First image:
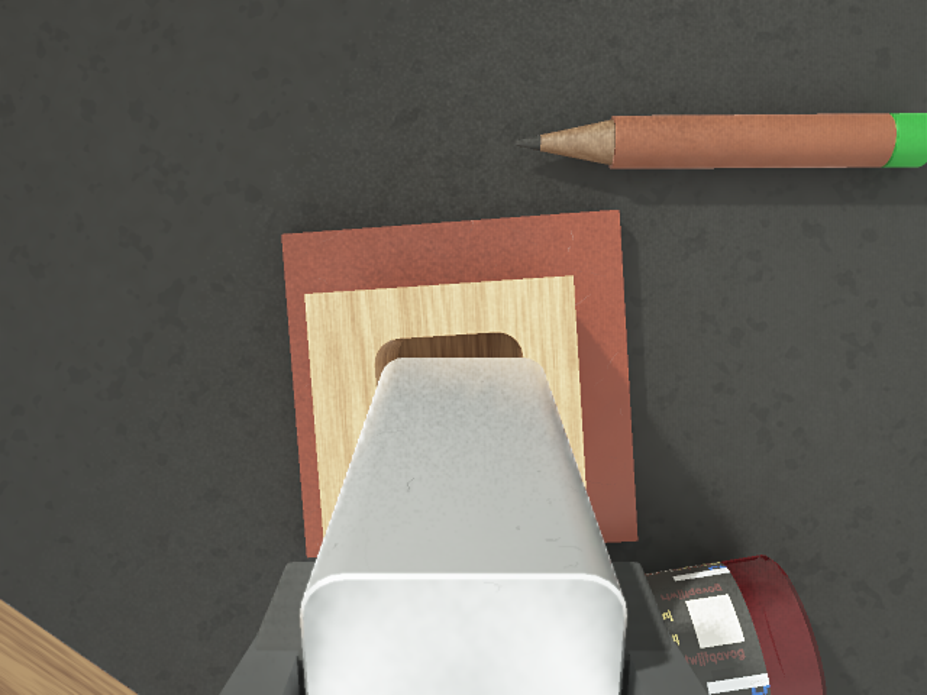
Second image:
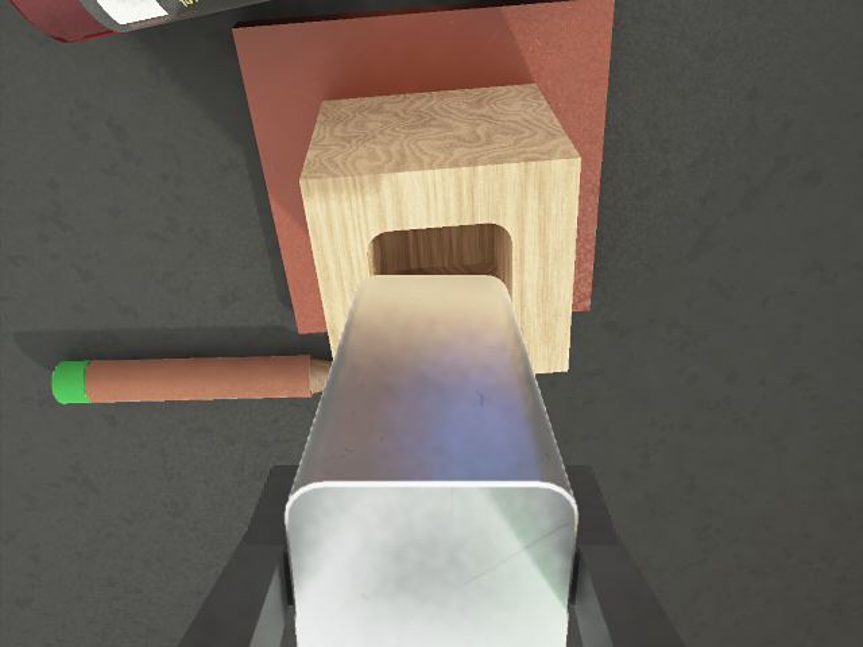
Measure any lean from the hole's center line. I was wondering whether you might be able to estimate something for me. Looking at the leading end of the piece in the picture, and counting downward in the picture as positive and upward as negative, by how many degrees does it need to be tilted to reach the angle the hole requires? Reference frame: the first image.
+13°
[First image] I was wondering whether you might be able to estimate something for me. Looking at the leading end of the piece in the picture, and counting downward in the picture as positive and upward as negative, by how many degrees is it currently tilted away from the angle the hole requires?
-13°
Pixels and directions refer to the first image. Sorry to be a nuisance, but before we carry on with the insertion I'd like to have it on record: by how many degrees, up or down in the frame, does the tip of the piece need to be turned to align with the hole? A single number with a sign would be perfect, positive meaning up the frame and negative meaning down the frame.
-13°
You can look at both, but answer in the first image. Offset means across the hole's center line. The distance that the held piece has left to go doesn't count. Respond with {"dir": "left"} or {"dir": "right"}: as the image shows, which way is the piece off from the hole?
{"dir": "right"}
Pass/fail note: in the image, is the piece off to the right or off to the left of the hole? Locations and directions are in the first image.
Off to the right
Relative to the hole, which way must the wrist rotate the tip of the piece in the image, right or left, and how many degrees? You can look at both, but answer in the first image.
Right, 3 degrees
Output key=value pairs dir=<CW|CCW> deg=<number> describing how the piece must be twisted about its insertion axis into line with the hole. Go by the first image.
dir=CCW deg=4
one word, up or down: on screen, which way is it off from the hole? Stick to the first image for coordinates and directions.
down
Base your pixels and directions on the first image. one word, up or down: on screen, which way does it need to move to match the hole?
up
